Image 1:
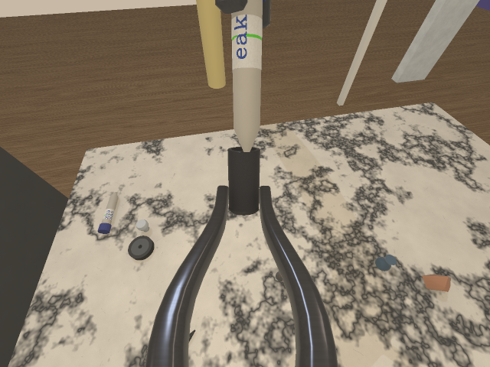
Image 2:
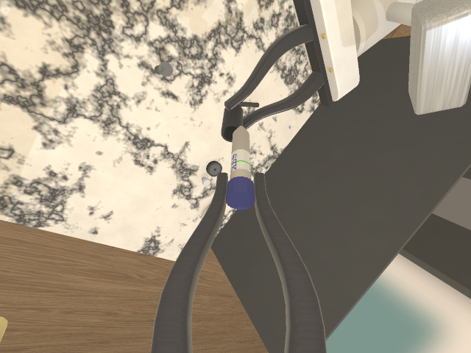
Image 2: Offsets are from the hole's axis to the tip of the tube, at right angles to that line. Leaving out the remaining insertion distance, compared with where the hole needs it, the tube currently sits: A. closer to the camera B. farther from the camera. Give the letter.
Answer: A

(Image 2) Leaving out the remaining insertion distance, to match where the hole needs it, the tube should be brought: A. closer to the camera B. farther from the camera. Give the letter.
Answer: B

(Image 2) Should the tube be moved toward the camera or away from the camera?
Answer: away from the camera

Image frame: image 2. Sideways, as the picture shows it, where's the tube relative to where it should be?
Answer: Too far right
